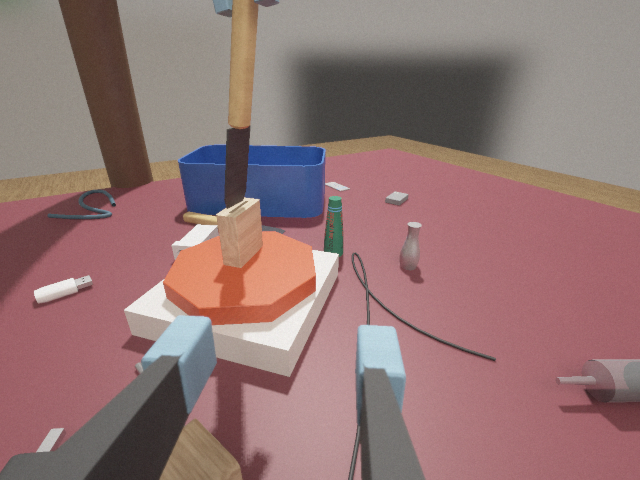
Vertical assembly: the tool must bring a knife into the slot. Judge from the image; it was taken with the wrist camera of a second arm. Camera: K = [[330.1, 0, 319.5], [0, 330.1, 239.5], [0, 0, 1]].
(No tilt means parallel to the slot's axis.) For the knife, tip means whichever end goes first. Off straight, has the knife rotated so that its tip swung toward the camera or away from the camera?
Away from the camera
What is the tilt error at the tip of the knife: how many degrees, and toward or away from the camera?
5.4° away from the camera
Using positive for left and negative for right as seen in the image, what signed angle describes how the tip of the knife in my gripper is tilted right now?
8.4°
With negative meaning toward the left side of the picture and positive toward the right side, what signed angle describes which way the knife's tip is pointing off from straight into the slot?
-8.4°
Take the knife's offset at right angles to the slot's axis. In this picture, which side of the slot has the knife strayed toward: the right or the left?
It has strayed toward the left.
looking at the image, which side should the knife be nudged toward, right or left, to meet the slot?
right
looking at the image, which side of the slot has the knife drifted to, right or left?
left
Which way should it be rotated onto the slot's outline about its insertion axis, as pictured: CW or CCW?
CCW
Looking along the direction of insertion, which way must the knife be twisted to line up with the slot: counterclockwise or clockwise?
counterclockwise
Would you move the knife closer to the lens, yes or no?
No
